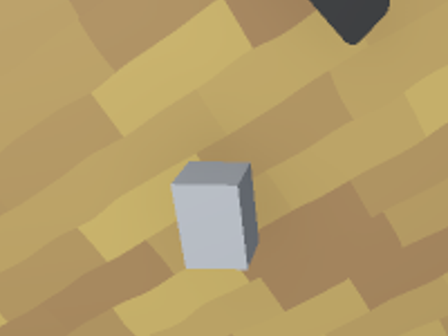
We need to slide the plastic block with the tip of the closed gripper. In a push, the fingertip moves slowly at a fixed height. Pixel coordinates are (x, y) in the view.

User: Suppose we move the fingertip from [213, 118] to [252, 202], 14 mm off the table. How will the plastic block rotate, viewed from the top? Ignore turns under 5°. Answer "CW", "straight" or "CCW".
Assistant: CW
